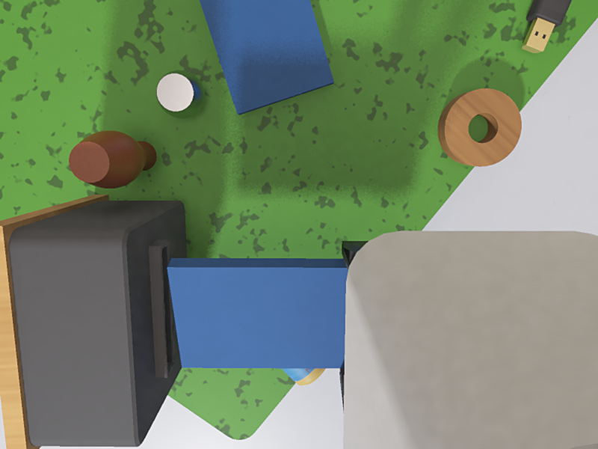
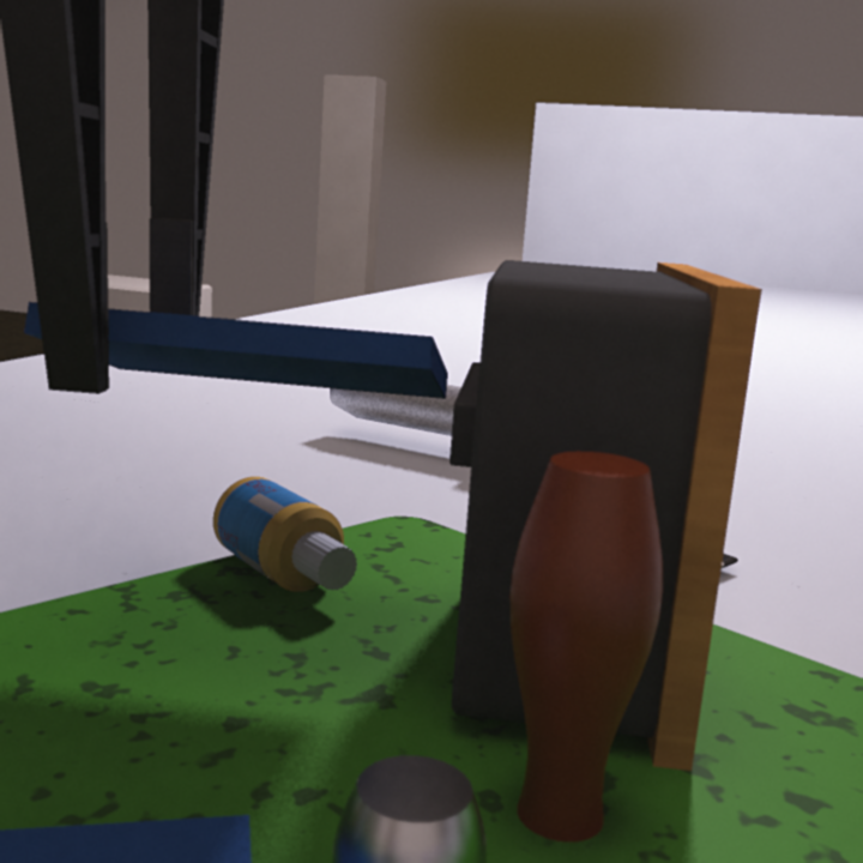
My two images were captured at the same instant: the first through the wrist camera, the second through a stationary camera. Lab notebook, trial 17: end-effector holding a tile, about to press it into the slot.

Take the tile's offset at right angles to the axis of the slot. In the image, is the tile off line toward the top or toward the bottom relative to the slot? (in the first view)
Toward the bottom
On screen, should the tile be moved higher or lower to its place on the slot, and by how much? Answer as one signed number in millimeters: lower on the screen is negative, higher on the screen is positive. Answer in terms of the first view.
+2 mm
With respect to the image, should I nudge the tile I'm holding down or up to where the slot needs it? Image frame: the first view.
up
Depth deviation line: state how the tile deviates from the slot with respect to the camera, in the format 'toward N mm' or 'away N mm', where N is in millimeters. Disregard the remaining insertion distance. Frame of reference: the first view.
toward 7 mm
